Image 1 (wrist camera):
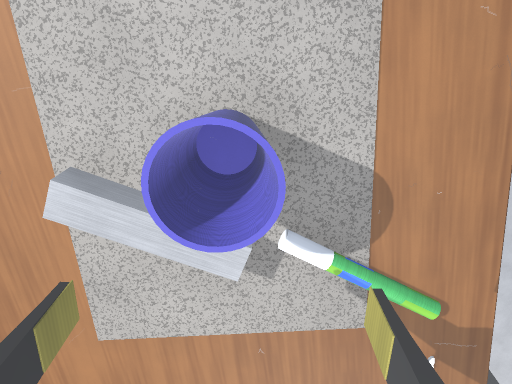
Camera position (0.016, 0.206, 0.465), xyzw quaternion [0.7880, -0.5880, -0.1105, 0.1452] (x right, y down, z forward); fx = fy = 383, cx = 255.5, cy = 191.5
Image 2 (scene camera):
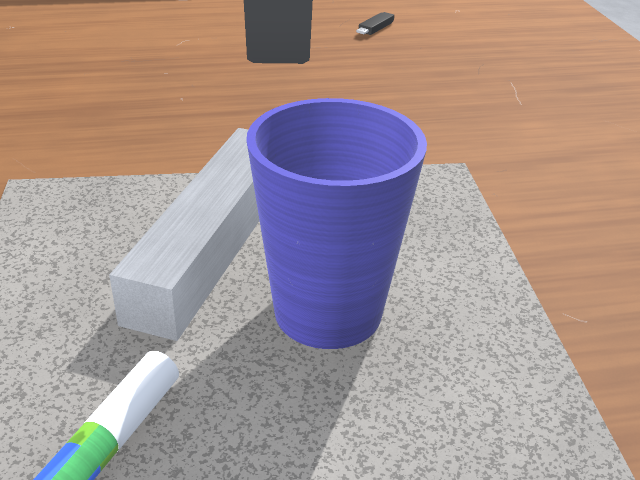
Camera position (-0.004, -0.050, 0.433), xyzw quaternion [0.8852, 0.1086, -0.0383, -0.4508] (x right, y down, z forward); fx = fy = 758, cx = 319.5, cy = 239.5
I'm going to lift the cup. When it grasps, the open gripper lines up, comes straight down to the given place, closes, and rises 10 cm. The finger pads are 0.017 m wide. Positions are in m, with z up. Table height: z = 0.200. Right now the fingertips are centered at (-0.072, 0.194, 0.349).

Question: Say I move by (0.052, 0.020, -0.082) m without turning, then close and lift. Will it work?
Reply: No.

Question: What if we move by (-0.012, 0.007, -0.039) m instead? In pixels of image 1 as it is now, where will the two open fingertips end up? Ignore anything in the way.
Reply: (93, 265) and (319, 270)

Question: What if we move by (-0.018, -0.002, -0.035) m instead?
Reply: (109, 285) and (336, 290)

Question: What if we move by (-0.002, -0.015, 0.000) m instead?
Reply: (115, 313) and (401, 319)

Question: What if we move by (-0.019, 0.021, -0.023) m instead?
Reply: (45, 288) and (290, 293)
